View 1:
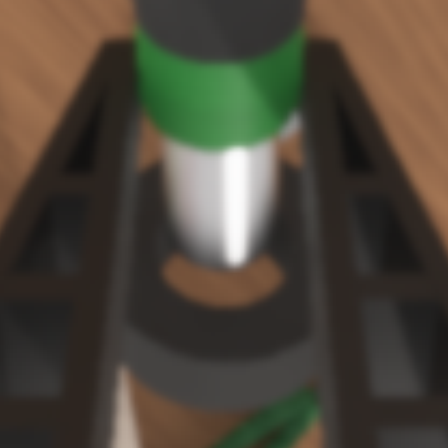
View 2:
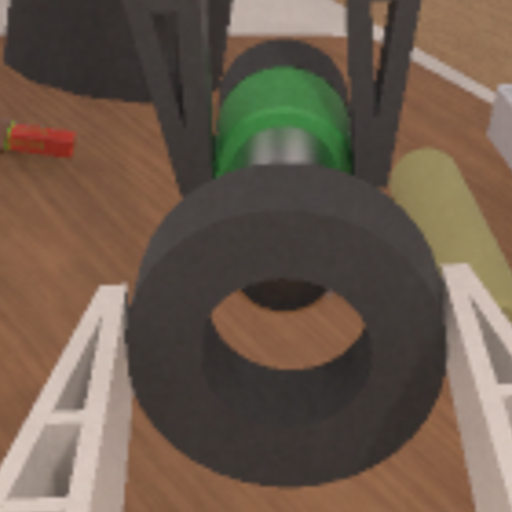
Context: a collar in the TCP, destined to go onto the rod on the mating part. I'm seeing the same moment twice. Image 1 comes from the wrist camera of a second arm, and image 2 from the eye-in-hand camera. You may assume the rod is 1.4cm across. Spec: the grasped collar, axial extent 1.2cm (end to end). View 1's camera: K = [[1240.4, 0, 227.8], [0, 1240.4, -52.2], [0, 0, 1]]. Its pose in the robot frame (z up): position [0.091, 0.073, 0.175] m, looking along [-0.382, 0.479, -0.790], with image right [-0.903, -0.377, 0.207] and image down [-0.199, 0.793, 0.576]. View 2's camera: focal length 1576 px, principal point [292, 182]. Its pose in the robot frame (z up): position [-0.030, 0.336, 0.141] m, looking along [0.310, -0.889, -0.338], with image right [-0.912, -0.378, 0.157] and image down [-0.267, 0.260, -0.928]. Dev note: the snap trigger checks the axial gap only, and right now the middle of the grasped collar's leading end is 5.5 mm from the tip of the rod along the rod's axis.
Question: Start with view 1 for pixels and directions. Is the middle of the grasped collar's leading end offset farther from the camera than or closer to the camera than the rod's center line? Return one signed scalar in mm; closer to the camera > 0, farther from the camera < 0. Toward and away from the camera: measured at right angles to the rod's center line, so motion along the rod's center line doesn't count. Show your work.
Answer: View 1: leading end at [224, 245], rod at [221, 228]
View 2: leading end at [289, 299], rod at [284, 265]
Let g be the gap along the axis, d the offset away from view 1's camera, and s the offset to the right in view 1
s ≈ 0.5 mm
In view 1 it looks 2.1 mm out along the axis: 0.59 g - 0.81 d = 2.1
In view 2 it looks 3.8 mm out along the axis: 0.47 g + 0.88 d - 0.04 s = 3.8
Solving: g = 5.5 mm, d = 1.4 mm
Final answer: -1.4
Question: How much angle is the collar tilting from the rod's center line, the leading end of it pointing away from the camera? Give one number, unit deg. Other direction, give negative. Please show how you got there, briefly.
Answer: Leading end at [224, 245]
10 mm back along its center line: [222, 288]
If it were straight, that would be at [224, 288]
The difference has a component of 0.1 px farther from the camera
At about 6.32 px/mm, that's 0.1 / 6.32 = 0.0 mm
Its tail end leans asin(0.0 / 10) = 0° that way
Final answer: 0
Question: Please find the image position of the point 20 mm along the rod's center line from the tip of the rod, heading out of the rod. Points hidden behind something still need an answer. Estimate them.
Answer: [221, 315]
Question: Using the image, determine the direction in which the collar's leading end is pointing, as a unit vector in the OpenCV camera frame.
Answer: [0.04, -0.75, -0.66]
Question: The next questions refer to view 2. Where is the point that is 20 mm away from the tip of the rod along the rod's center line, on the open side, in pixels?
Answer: [284, 356]
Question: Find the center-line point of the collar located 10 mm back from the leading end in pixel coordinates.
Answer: [285, 346]
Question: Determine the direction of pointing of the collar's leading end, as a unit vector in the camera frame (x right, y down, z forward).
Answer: [0.03, -0.43, 0.90]
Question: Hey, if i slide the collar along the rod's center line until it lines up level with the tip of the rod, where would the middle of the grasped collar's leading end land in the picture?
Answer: [288, 276]
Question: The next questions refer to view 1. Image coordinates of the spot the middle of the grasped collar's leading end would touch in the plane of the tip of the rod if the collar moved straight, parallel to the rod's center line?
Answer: [224, 219]
